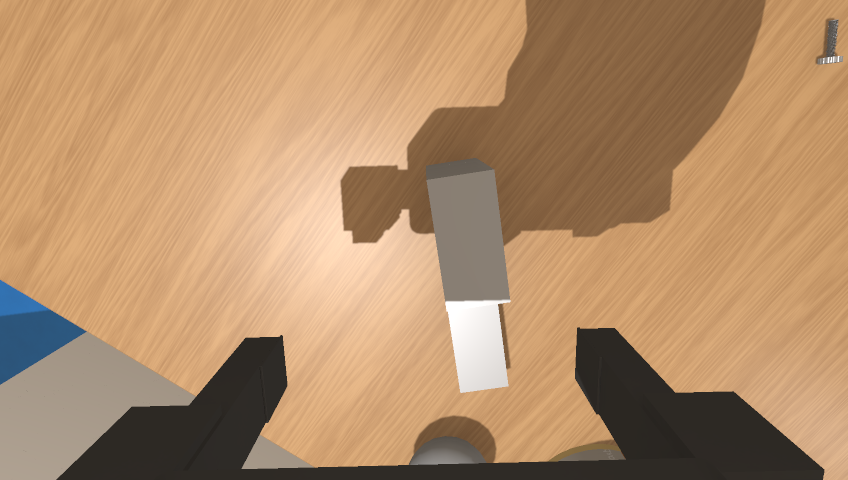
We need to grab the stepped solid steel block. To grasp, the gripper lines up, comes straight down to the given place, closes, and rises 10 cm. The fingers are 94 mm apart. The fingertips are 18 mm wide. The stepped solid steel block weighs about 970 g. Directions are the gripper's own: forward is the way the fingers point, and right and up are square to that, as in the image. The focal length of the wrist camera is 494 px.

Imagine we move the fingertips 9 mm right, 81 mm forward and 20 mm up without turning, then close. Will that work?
Yes

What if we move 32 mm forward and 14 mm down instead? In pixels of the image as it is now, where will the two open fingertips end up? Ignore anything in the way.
[310, 354] and [549, 347]

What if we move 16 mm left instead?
[237, 361] and [527, 354]

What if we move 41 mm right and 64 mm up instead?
[403, 155] and [724, 146]

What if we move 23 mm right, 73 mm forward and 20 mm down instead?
[379, 326] and [577, 320]

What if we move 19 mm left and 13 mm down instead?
[232, 398] and [516, 391]

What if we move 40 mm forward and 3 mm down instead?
[313, 322] and [545, 316]

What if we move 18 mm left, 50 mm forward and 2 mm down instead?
[274, 310] and [496, 304]
